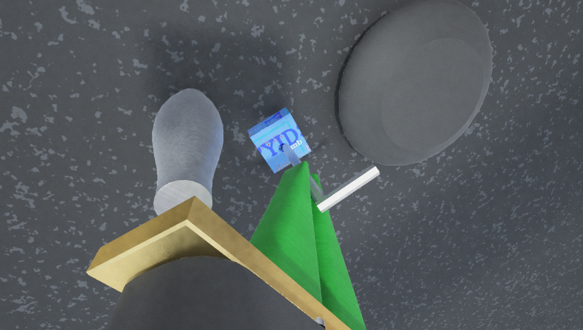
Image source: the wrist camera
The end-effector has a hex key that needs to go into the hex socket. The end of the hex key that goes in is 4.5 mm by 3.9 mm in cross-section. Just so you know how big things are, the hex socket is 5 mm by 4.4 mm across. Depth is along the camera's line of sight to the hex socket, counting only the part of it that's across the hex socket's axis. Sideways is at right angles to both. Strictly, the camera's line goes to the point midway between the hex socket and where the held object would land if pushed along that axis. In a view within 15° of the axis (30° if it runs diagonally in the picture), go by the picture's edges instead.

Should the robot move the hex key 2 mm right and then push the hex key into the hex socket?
No. That move goes the wrong way. Swing the hex key's rear end 6° farther from the camera, pivoting on its leading end. Twist it 3° clockwise, as seen from its rear end. Move the hex key 2 mm left. Then guide it straight in.
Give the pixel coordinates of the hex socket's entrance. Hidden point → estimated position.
(282, 147)
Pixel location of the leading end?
(285, 146)
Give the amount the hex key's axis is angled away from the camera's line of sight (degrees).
22°
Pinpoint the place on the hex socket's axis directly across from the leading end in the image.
(283, 148)
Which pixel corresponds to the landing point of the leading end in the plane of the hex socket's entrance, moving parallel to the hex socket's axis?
(285, 146)
